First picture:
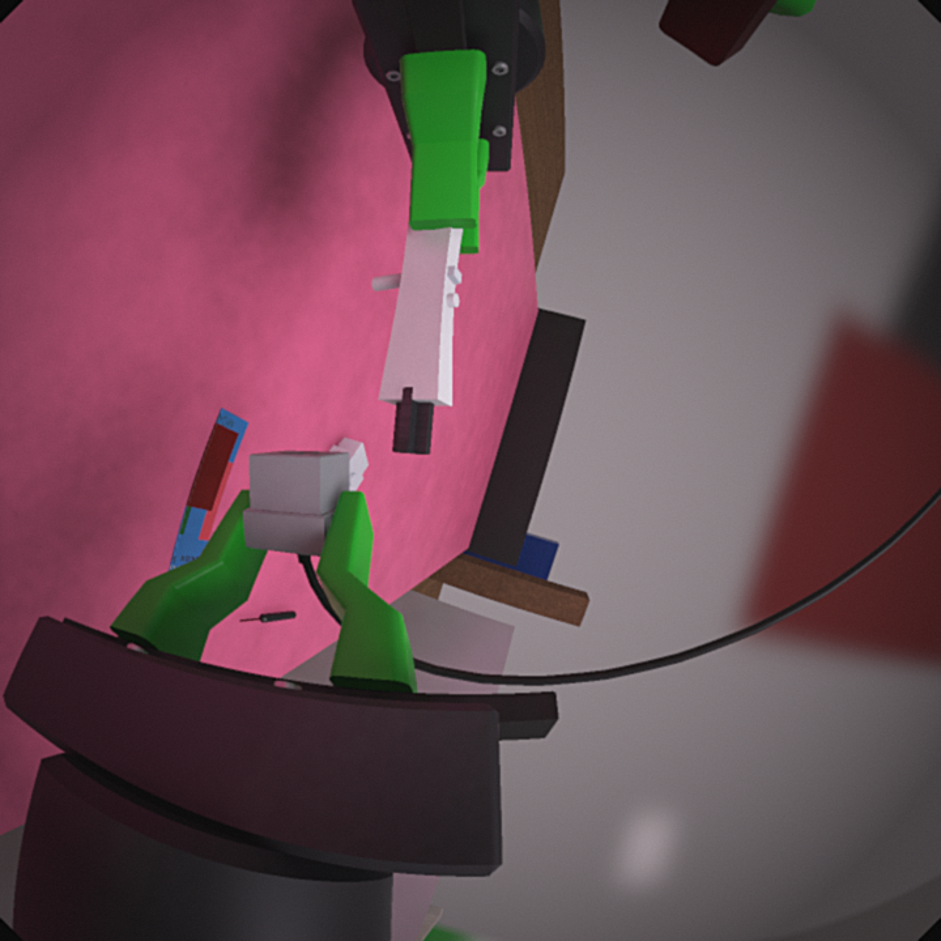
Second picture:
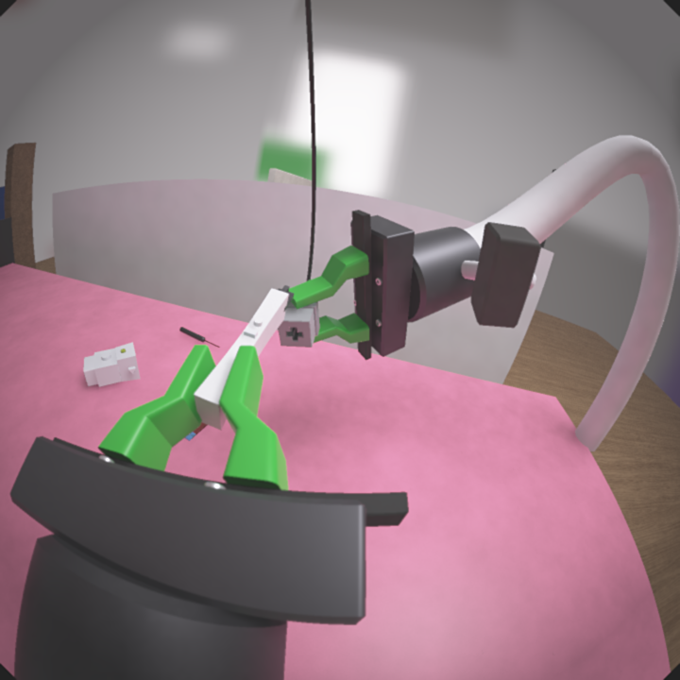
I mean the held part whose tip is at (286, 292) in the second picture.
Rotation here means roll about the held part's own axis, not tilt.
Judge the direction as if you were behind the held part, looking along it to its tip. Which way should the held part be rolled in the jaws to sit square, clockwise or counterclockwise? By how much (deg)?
16° counterclockwise

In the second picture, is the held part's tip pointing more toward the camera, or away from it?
away
